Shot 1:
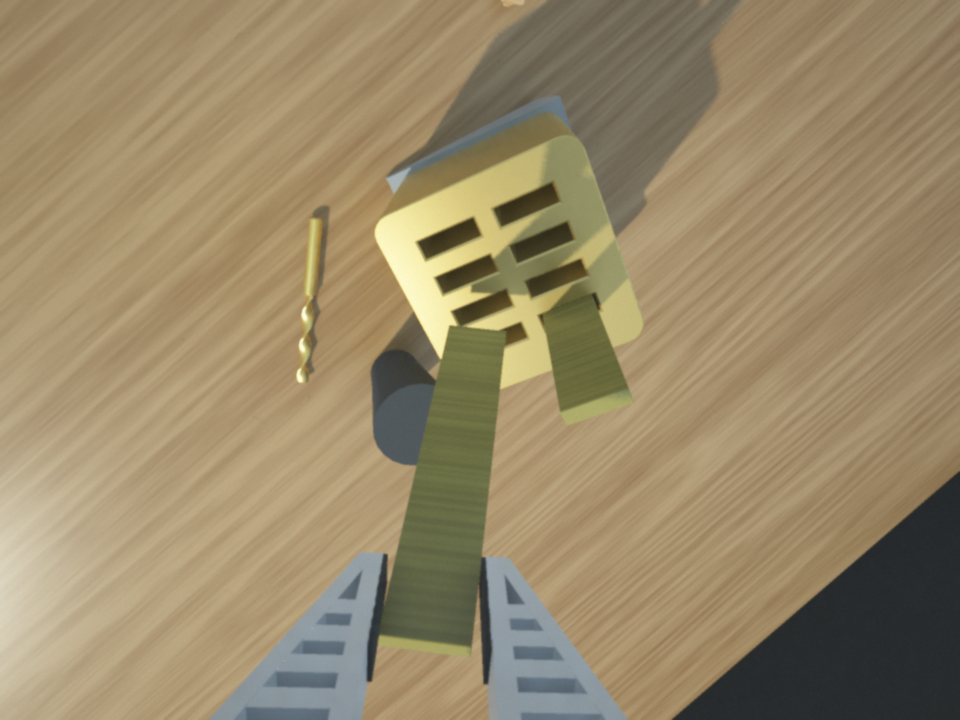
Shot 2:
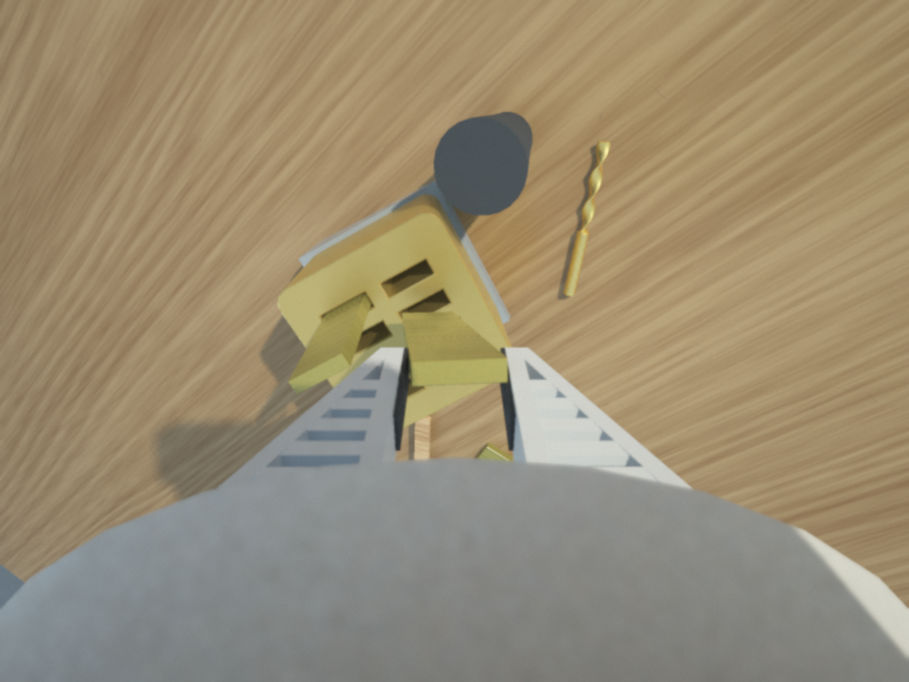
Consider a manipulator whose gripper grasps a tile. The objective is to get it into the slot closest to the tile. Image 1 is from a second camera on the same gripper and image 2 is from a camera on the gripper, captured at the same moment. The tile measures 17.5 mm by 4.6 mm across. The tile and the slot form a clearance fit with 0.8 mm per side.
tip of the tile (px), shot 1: (477, 333)
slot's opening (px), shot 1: (482, 309)
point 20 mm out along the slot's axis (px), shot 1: (481, 336)
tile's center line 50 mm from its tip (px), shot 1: (455, 460)
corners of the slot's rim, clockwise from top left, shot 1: (452, 311), (505, 289), (513, 306), (460, 327)
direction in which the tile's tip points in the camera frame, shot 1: [0.10, -0.65, 0.75]
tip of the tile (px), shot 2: (427, 318)
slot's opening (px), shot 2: (424, 308)
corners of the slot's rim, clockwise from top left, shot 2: (397, 313), (442, 289), (450, 303), (406, 327)
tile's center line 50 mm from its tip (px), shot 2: (439, 338)
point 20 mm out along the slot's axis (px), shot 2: (423, 326)
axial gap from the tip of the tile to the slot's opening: 16.0 mm
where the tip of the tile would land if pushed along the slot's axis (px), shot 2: (427, 305)
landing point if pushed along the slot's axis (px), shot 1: (478, 312)
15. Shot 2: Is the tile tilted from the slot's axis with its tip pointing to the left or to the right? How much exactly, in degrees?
left, 3.5°
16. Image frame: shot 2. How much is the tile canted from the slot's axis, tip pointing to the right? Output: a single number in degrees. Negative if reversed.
-3.5
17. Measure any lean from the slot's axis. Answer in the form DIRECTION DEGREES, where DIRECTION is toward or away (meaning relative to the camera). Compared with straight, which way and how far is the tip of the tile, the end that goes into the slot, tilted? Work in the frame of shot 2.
away 12.7
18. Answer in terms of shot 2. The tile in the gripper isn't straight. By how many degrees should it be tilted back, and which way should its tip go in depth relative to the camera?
12.7°, tip toward the camera
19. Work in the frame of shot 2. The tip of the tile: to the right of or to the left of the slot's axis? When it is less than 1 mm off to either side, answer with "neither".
right
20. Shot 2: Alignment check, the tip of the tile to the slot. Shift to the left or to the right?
left
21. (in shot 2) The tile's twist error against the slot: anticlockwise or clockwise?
The twist error is clockwise.
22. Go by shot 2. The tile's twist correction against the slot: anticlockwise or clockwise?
The twist correction is anticlockwise.
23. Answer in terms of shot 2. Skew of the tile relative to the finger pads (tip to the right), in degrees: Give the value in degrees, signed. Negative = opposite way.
-6.2
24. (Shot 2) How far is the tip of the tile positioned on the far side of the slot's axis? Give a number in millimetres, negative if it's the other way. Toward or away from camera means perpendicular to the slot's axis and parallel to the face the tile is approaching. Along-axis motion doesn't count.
-1.3
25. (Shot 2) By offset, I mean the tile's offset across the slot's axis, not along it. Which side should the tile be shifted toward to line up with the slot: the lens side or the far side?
the far side
